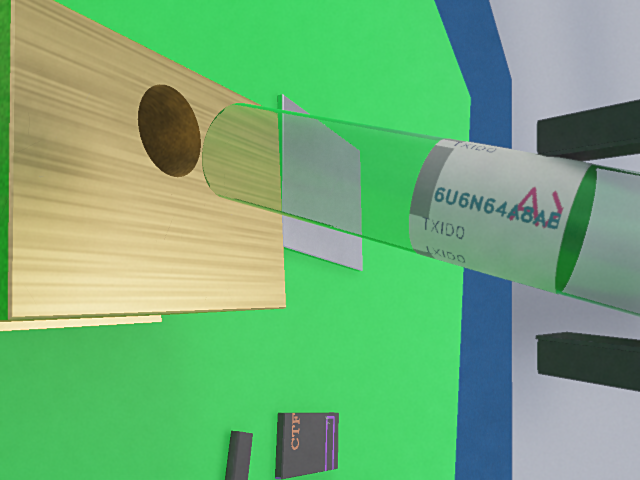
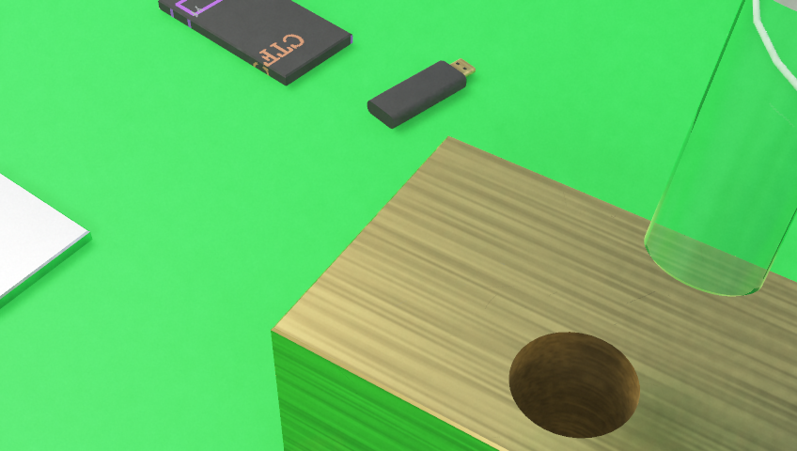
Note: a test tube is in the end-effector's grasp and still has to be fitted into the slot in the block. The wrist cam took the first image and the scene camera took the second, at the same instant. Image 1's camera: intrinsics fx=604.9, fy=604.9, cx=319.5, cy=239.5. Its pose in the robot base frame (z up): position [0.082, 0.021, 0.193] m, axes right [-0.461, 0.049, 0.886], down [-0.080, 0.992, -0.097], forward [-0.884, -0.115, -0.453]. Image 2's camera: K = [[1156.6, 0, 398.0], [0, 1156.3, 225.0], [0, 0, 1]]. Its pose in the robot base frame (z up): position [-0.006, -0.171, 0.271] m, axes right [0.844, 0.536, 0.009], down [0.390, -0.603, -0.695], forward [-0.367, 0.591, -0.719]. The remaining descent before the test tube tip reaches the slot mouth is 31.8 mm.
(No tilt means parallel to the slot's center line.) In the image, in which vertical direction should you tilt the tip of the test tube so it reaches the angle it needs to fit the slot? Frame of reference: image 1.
Down
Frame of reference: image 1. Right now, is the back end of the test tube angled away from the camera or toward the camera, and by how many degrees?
Toward the camera, 10 degrees
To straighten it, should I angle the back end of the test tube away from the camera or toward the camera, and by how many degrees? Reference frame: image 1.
Away from the camera, 10 degrees
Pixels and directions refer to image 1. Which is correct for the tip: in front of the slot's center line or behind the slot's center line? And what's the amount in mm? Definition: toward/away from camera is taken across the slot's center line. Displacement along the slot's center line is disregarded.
in front, 19.1 mm
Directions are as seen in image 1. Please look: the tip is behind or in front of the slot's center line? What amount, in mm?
in front, 19.1 mm
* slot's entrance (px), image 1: x=171, y=131
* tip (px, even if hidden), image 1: x=233, y=151
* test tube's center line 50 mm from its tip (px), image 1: x=424, y=195
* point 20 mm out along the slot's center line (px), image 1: x=228, y=117
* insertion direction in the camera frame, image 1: [-0.89, 0.10, 0.45]
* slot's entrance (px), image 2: x=574, y=382
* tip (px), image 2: x=701, y=263
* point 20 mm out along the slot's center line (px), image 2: x=586, y=320
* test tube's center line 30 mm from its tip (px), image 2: x=764, y=121
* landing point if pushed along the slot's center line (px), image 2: x=671, y=367
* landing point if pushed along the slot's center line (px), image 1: x=133, y=170
